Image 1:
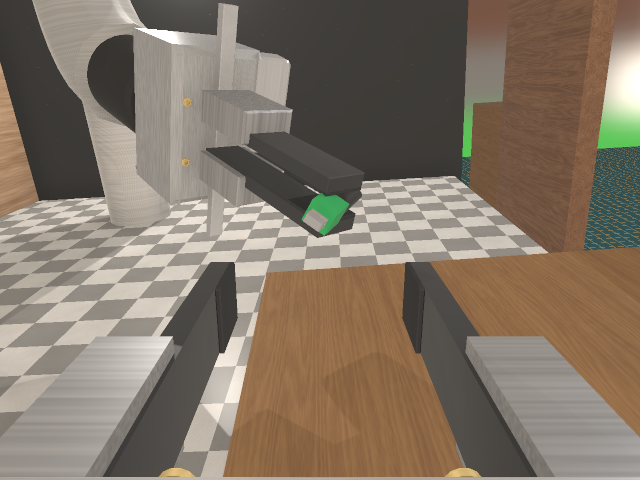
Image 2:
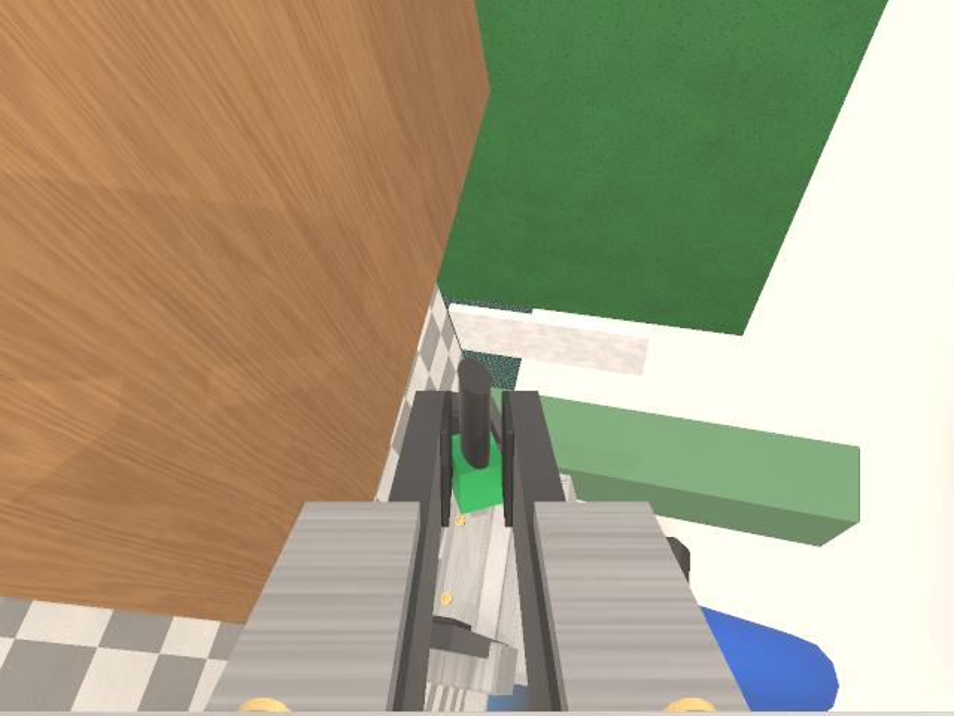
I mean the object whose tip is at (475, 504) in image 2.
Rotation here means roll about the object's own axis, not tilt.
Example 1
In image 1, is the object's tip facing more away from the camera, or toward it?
Toward
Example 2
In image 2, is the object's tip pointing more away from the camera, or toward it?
Away
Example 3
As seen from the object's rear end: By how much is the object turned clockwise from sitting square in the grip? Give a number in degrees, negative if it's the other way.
-18
